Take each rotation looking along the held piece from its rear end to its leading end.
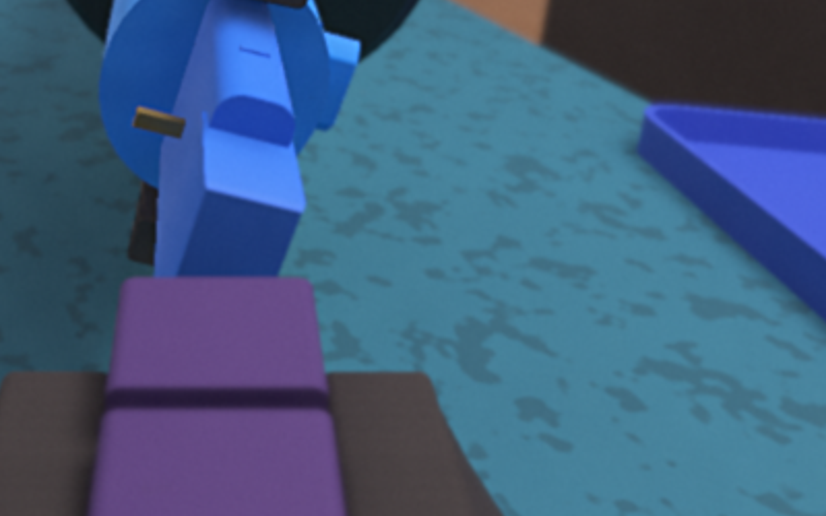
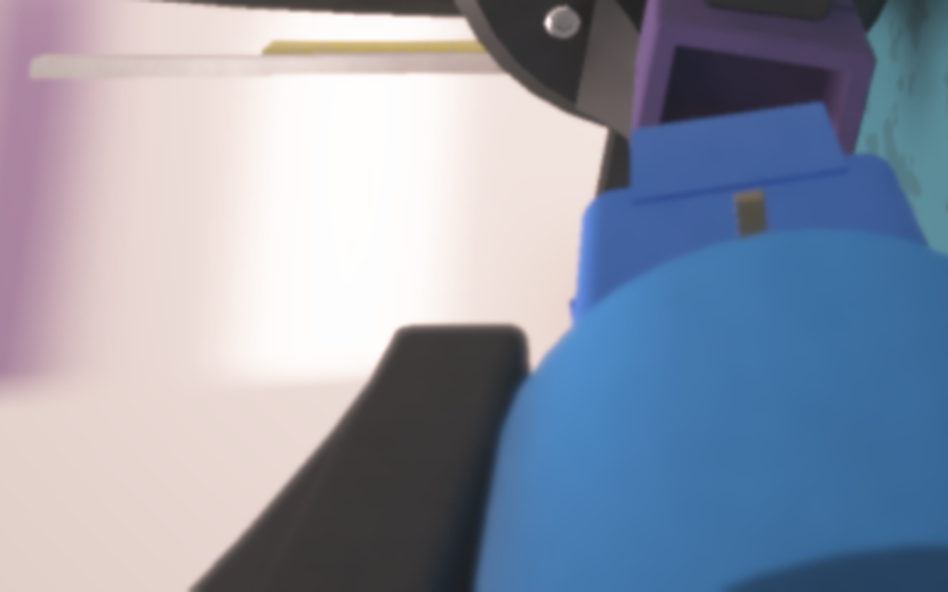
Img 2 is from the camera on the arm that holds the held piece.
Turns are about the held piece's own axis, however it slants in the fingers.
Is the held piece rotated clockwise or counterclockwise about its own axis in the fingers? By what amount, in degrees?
counterclockwise, 5°
